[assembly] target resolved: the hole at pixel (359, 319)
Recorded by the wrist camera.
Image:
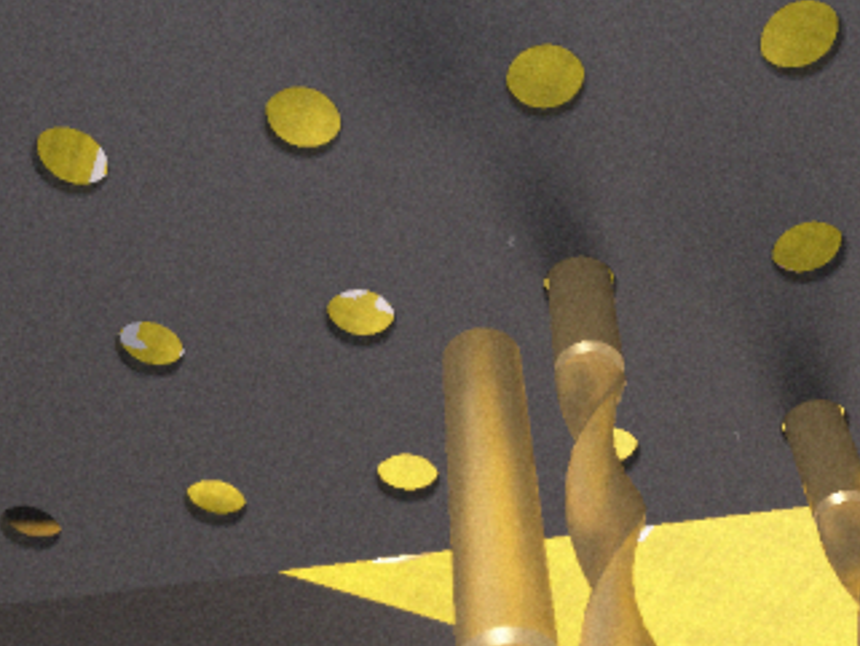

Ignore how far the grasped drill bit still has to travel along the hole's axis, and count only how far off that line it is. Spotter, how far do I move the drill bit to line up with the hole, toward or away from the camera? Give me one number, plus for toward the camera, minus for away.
-14.0 mm
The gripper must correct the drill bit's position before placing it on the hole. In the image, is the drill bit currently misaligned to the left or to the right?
To the right
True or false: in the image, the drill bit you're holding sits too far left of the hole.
False
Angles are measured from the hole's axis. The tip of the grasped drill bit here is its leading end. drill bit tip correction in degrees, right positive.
3
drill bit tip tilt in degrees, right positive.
-3
